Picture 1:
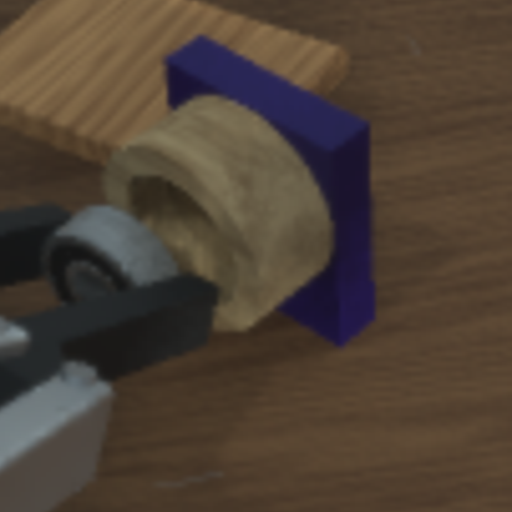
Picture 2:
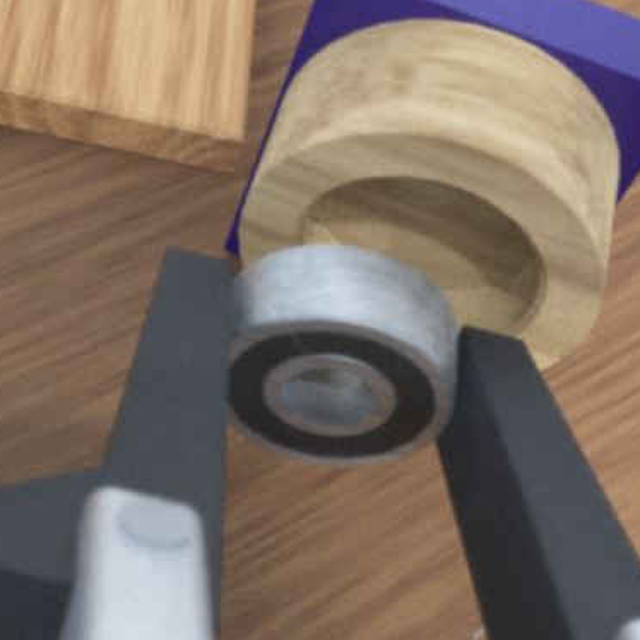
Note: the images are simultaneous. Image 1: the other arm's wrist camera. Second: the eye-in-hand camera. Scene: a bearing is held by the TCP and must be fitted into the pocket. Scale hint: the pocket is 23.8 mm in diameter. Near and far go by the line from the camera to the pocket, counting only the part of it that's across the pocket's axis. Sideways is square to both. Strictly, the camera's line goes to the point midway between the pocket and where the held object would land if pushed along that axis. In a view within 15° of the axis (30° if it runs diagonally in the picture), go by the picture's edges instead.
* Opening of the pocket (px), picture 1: (180, 240)
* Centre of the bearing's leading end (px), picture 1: (128, 263)
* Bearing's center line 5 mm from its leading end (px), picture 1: (108, 280)
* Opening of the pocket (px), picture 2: (415, 271)
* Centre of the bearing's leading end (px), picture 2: (337, 326)
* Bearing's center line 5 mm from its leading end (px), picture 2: (332, 367)
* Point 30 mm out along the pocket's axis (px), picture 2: (351, 532)
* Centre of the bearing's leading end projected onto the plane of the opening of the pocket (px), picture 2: (352, 274)
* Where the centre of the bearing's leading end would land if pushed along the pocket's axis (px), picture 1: (159, 241)
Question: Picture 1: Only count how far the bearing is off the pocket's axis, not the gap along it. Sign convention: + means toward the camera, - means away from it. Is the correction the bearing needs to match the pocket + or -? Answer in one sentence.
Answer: The correction is +.
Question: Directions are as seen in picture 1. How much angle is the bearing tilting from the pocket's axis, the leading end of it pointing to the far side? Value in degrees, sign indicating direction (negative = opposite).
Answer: +6
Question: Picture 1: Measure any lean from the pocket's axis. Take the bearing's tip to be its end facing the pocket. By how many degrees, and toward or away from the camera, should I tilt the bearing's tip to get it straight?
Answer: 6 degrees, toward the camera.
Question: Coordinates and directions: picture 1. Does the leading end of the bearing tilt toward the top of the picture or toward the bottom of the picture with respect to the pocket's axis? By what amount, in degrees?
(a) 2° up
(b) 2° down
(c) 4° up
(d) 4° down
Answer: c
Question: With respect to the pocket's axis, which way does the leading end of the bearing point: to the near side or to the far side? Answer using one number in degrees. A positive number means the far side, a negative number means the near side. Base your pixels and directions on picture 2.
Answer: +1
